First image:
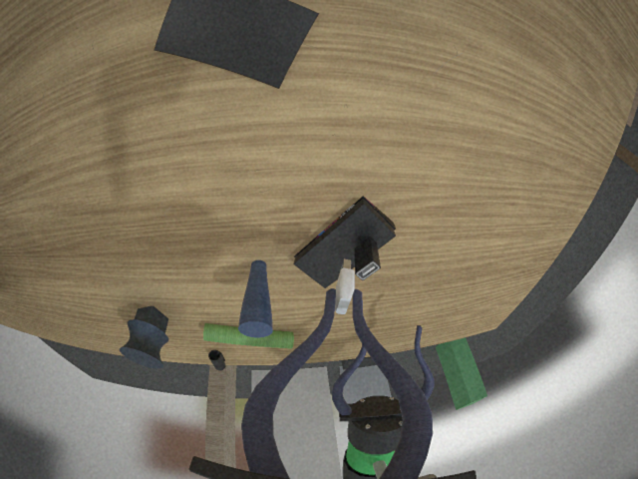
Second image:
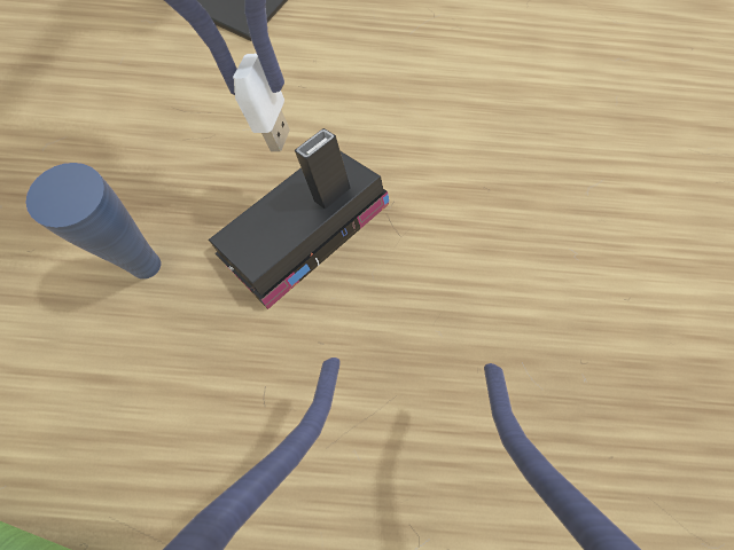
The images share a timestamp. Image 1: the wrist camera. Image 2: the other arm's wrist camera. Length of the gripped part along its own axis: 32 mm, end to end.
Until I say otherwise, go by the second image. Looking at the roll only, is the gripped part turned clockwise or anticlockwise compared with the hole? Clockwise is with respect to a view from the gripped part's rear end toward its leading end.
Anticlockwise
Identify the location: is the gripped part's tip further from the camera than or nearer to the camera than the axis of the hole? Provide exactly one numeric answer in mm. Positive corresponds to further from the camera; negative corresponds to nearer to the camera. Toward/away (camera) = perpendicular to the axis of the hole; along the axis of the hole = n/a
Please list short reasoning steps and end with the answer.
The second image: leading end at [280, 140], hole at [315, 143]
The first image: leading end at [345, 266], hole at [367, 271]
Let g be the gap along the axis, d the offset away from the second image's camera, and s the offset to the right in the second image
s ≈ -12.1 mm
In the second image it looks 4.7 mm out along the axis: 0.78 g + 0.63 d + 0.03 s = 4.7
In the first image it looks -3.7 mm out along the axis: 0.63 g - 0.76 d - 0.15 s = -3.7
Solving: g = 0.4 mm, d = 7.6 mm
Answer: +7.6
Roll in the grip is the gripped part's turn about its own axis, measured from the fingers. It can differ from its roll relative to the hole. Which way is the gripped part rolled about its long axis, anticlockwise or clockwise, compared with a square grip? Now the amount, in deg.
Clockwise, 12 deg
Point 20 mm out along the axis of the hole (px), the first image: [369, 293]
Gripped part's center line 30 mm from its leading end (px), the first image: [343, 303]
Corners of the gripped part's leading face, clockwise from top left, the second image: [279, 129], [290, 129], [281, 152], [270, 152]
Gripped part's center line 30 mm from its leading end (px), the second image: [248, 72]
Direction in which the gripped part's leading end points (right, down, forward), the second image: [0.18, 0.50, 0.84]
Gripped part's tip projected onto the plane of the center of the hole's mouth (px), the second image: [280, 141]
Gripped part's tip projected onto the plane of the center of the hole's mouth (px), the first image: [345, 266]
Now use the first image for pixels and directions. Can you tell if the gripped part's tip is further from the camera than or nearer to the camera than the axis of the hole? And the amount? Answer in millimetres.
Nearer, 4.2 mm
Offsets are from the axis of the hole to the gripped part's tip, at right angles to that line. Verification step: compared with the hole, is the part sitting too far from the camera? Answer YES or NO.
NO
